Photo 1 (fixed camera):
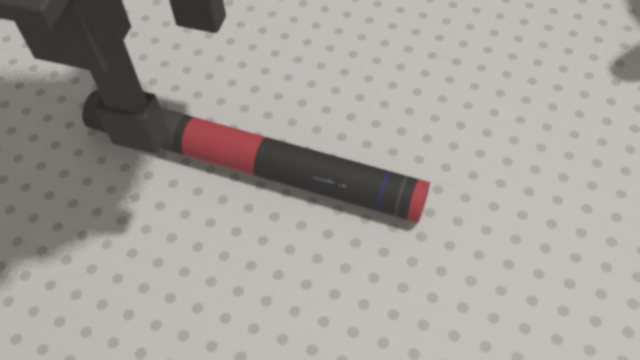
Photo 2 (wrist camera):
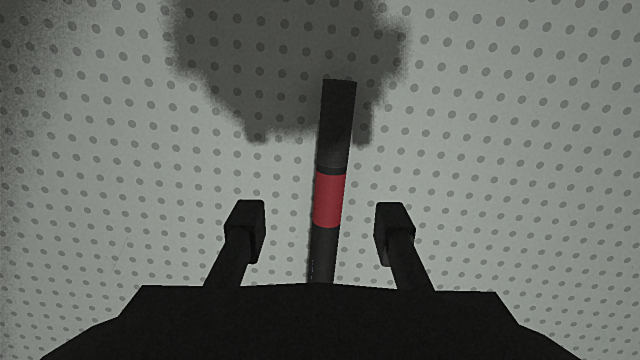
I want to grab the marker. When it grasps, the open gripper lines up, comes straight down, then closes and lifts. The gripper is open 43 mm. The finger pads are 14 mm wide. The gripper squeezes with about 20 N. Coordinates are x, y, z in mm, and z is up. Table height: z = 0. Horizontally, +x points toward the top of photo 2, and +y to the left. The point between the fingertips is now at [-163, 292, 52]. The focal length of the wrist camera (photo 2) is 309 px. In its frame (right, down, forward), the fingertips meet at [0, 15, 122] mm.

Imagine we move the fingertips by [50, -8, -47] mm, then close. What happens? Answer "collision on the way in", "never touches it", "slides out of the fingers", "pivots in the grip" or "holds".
holds

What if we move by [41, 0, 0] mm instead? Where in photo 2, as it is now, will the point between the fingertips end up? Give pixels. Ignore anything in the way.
[319, 114]

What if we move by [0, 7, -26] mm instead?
[305, 192]

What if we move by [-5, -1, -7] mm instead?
[322, 220]

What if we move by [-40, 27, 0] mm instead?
[258, 297]

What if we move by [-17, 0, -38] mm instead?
[320, 211]

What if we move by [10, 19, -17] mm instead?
[277, 178]

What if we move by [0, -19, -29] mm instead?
[360, 189]
